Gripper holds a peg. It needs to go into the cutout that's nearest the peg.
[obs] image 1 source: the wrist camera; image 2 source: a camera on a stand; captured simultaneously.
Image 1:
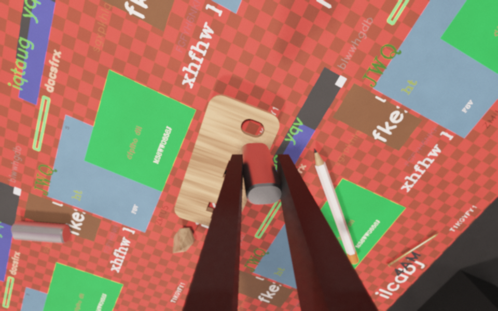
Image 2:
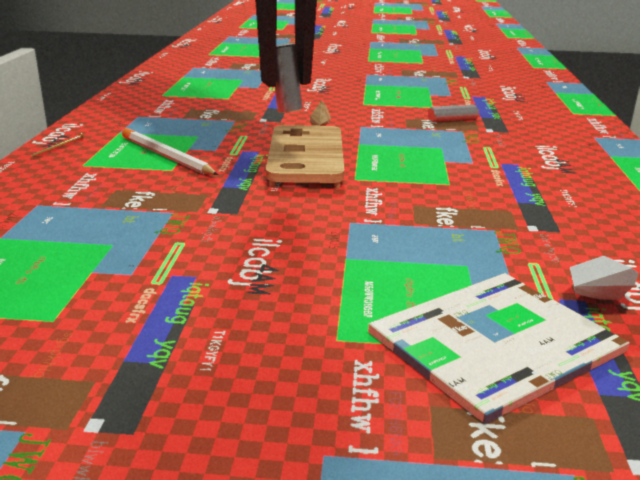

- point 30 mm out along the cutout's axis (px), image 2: x=292, y=130
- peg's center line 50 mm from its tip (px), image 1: x=264, y=194
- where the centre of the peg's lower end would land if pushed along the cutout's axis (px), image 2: x=290, y=164
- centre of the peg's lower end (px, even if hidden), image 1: x=254, y=151
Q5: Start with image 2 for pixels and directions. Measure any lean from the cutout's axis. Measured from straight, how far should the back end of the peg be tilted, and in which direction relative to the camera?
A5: 4.8°, toward the camera
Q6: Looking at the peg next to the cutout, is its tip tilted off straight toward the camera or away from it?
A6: Its tip is tilted off toward the camera.
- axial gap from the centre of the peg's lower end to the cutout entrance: 0.045 m
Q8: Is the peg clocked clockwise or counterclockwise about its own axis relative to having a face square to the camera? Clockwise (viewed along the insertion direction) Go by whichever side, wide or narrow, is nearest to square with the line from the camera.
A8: counterclockwise
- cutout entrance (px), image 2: x=292, y=165
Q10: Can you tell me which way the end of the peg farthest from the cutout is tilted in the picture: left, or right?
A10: Left
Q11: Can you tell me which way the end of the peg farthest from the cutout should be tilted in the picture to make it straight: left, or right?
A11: Right
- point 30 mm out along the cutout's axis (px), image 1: x=253, y=139
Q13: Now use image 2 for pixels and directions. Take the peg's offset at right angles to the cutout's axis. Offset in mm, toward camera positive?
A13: -3 mm
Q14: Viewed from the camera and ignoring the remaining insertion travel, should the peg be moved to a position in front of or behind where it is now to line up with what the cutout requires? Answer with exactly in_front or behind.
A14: in_front
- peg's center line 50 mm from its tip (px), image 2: x=282, y=45
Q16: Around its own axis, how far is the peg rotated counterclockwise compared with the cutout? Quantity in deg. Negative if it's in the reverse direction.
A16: 21.1
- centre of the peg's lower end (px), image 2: x=290, y=110
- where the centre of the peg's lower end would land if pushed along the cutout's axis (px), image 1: x=253, y=132
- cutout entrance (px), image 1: x=252, y=128
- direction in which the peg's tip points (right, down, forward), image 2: [0.11, 0.92, 0.37]
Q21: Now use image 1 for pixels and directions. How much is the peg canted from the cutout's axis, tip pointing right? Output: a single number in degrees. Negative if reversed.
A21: -5.0
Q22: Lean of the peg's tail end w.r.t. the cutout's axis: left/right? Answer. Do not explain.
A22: right
